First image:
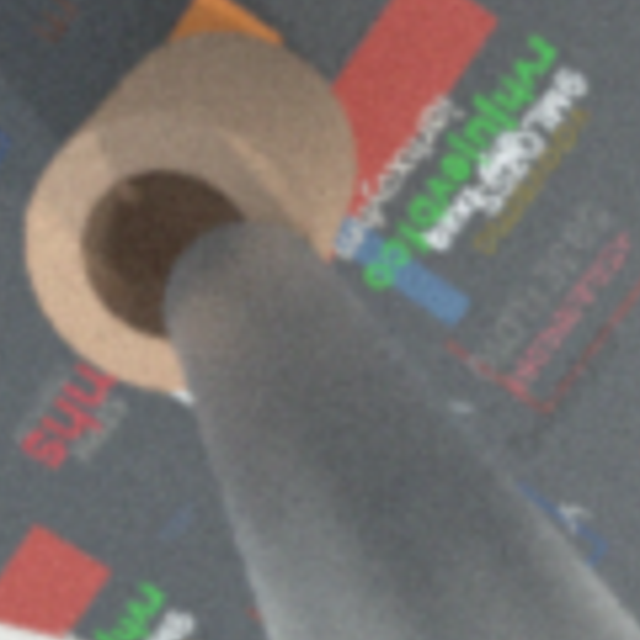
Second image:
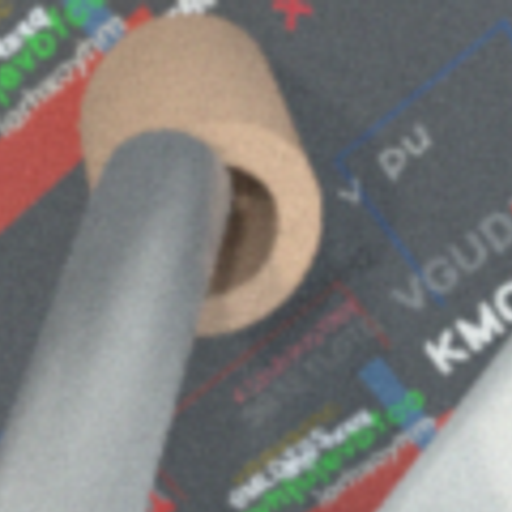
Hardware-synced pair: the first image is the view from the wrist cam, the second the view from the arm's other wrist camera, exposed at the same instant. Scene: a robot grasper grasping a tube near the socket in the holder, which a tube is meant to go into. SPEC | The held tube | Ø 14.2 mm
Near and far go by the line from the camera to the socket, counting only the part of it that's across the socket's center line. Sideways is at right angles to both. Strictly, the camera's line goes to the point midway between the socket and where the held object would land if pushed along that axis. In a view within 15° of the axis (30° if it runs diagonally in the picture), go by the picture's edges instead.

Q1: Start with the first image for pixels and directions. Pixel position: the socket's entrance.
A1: (169, 256)
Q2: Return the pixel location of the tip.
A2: (253, 309)
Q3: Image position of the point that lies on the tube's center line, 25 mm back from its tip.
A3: (283, 362)
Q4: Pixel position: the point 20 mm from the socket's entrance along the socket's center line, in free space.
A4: (121, 334)
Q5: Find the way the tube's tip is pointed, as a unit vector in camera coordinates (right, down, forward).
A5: [-0.24, -0.33, 0.91]
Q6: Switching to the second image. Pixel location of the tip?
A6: (163, 195)
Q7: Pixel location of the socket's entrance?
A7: (212, 232)
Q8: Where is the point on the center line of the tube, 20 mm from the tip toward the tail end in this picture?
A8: (130, 297)
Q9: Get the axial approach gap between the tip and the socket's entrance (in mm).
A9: 2.2
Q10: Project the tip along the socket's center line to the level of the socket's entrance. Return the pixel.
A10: (161, 187)
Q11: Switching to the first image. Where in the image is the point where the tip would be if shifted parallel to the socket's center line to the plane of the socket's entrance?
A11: (256, 301)
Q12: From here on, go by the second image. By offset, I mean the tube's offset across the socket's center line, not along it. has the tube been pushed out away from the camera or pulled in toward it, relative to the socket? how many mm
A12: pulled in toward the camera, 6.8 mm
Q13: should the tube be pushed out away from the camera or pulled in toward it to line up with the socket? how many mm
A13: pushed out away from the camera, 6.8 mm
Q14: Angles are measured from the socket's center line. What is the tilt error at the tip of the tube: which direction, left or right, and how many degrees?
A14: Right, 16.4°
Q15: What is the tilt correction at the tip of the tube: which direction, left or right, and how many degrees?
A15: Left, 16.4°
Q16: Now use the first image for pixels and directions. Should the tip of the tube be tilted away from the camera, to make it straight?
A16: No
